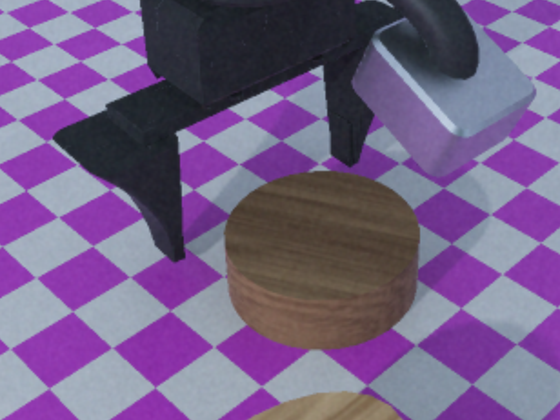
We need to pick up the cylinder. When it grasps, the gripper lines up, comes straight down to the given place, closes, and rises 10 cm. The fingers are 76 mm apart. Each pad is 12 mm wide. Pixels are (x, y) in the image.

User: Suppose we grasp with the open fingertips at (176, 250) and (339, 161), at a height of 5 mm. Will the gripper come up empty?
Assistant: Yes
